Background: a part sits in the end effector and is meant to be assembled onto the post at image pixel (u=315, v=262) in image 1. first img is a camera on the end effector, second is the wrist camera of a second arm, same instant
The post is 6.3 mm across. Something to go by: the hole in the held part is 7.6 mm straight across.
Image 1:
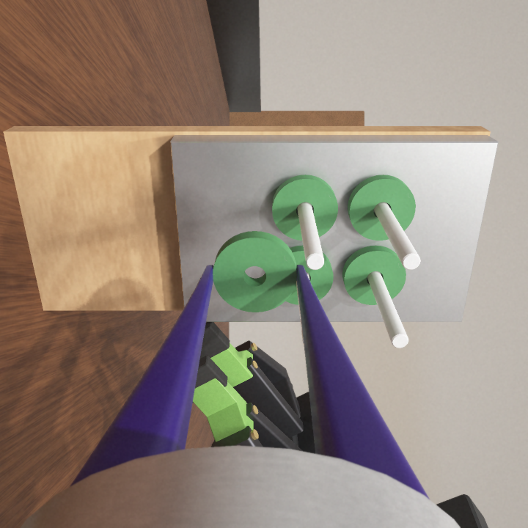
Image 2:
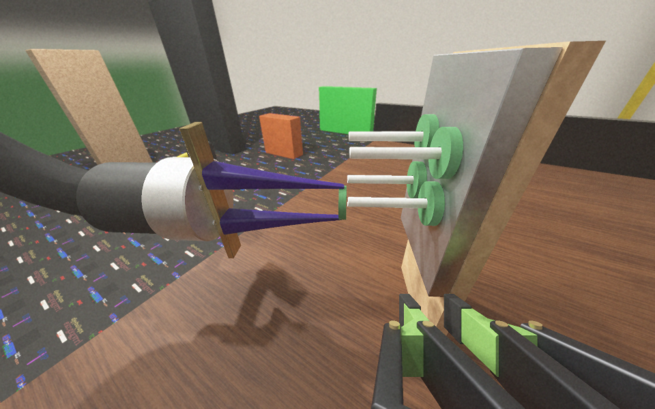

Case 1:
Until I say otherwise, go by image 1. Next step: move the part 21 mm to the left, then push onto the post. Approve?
Not yet. That move goes the wrong way. Move the part 21 mm to the right. Then slide it straight on.
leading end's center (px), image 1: [255, 268]
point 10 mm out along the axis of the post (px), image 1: [317, 276]
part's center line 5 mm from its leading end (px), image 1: [254, 275]
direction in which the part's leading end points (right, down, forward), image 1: [0.01, -0.44, 0.90]
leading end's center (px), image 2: [346, 202]
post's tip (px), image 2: [347, 179]
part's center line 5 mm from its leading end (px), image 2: [340, 202]
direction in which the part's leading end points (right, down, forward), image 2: [1.00, 0.02, -0.08]
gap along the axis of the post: 0 mm
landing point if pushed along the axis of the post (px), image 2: [346, 202]
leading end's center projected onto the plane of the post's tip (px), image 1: [255, 267]

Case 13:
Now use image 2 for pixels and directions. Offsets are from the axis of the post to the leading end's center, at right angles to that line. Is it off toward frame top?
No
